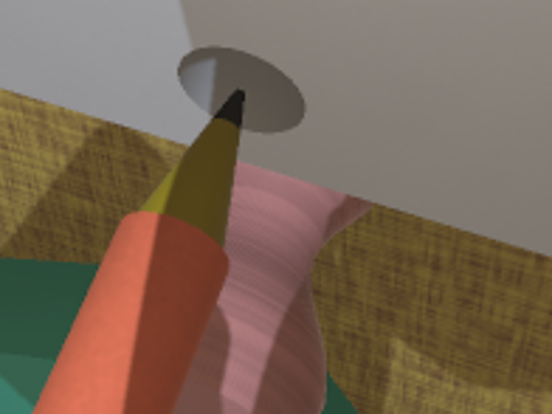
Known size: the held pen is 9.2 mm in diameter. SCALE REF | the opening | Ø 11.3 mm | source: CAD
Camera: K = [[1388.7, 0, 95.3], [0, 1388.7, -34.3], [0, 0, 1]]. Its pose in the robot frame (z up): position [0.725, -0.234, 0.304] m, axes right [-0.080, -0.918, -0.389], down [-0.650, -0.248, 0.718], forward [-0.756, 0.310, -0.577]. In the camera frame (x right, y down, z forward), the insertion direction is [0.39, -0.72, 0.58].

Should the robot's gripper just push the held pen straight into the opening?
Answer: Yes. It's lined up and straight, so slide it straight in.

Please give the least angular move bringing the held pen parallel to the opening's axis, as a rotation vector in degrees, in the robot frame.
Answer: [0, 0, 0]

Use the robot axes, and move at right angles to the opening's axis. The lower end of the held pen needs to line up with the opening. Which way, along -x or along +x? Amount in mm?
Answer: 0.0 mm

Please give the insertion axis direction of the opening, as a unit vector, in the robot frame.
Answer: [0.00, 0.00, -1.00]

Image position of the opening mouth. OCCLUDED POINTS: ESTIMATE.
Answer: (240, 91)

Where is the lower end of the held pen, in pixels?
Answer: (240, 92)

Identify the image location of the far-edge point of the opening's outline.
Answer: (226, 123)

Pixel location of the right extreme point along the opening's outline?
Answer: (303, 118)

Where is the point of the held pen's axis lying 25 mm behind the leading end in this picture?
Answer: (127, 355)

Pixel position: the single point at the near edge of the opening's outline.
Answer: (255, 56)

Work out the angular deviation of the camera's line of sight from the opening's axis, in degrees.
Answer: 56.8°

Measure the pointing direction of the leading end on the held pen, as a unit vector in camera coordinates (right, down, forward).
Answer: [0.39, -0.72, 0.58]

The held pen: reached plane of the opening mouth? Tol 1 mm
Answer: Yes

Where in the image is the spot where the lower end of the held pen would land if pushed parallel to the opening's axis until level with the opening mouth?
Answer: (240, 91)
